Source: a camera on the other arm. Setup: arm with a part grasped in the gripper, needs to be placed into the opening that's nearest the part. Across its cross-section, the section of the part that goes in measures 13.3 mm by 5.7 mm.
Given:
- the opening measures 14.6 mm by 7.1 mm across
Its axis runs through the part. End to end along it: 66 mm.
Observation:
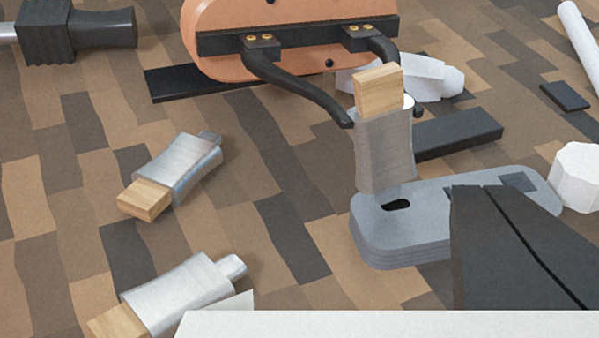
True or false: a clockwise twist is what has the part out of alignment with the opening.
False

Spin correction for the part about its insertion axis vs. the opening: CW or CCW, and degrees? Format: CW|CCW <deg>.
CW 7

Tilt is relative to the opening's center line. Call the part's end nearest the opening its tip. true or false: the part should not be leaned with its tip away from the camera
false

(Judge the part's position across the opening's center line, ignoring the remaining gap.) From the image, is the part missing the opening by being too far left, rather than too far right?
Yes

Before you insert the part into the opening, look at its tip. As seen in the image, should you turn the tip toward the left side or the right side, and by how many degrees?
The left side, 10 degrees

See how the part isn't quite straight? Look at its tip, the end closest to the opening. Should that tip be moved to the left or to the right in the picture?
Left

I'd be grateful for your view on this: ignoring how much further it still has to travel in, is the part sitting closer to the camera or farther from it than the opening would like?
closer
